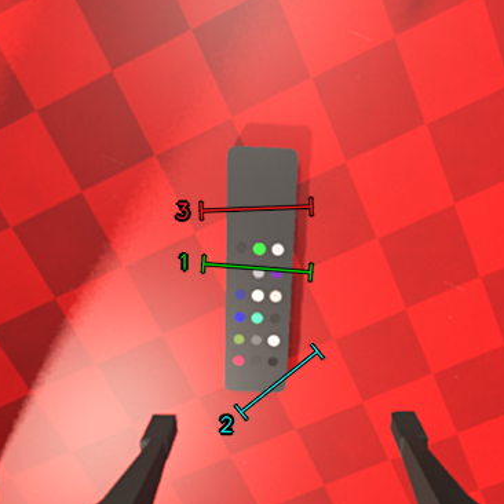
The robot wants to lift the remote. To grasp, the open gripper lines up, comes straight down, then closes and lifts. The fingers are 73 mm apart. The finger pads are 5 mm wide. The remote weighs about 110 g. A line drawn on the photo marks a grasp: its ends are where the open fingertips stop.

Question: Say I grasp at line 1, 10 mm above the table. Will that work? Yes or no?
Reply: Yes
